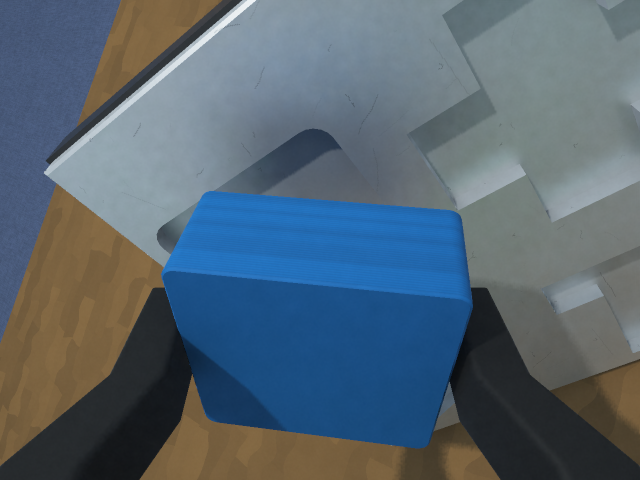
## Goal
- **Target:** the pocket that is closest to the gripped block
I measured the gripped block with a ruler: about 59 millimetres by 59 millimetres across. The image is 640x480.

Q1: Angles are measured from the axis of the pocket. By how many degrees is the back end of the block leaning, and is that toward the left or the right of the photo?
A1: 8.3°, toward the left.
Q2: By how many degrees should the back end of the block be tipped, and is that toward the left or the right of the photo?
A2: 8.3°, toward the right.
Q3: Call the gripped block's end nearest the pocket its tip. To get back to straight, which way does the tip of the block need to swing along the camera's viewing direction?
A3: Away from the camera
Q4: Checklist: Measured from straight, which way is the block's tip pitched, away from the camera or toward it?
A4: The tip is pitched 2.6° toward the camera.
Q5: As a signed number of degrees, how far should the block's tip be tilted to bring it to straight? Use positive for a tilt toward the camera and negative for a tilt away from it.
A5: -2.6°
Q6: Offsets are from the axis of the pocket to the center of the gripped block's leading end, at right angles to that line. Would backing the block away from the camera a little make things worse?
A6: No
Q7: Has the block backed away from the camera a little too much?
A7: No
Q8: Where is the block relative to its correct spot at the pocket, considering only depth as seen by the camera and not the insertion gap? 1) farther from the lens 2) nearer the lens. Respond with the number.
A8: 2
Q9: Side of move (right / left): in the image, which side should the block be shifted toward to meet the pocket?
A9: Left
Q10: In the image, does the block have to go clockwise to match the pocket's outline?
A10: No.
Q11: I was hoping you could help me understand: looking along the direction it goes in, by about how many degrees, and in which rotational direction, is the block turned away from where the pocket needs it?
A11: 35.9° clockwise
